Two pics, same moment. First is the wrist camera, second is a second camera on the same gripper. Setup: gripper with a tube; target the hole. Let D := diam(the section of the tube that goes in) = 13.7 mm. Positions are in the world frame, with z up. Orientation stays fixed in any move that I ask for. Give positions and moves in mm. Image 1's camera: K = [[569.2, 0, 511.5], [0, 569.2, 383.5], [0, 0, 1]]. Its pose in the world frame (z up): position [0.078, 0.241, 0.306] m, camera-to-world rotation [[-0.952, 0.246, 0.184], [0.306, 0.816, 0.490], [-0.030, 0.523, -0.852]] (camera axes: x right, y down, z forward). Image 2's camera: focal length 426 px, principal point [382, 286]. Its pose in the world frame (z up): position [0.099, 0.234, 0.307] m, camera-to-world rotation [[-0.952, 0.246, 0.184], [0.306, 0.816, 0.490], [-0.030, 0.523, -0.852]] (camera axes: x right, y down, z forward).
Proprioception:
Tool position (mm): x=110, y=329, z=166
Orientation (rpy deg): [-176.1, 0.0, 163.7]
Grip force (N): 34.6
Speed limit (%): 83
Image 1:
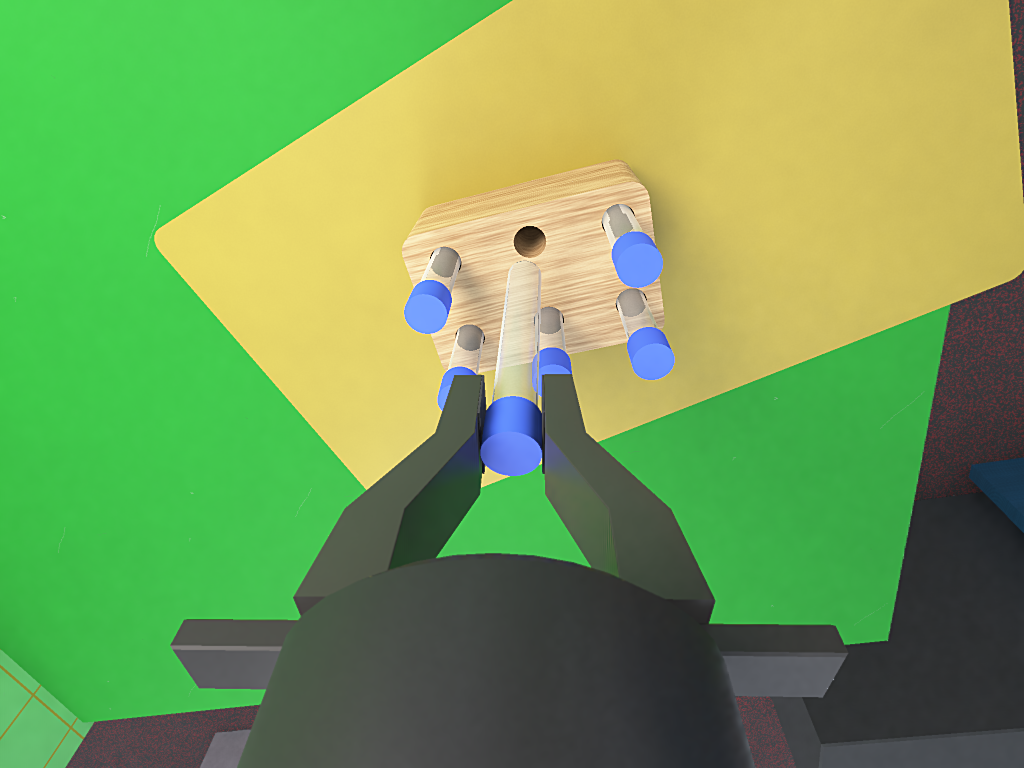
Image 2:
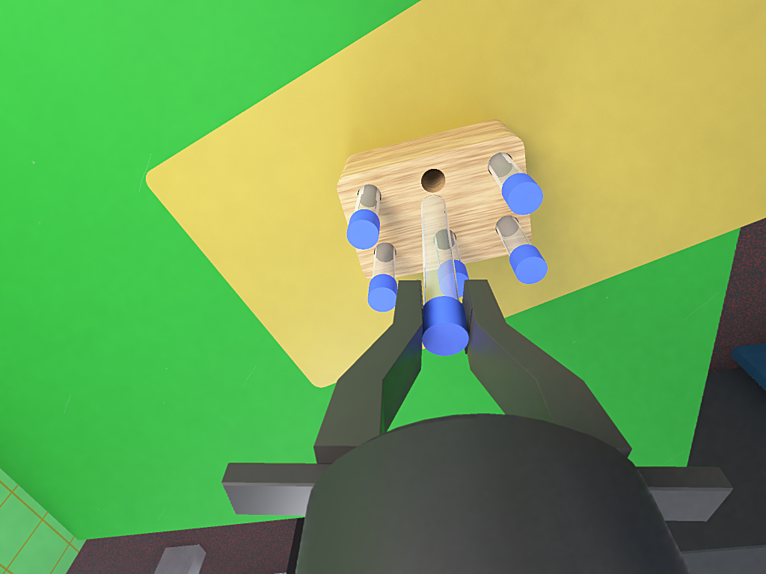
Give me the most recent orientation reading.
[-176.1, 0.0, 163.7]
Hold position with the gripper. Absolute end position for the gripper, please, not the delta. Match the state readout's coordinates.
x=110, y=329, z=166
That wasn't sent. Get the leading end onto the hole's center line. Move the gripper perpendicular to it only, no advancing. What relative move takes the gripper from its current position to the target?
x=-3, y=-3, z=0
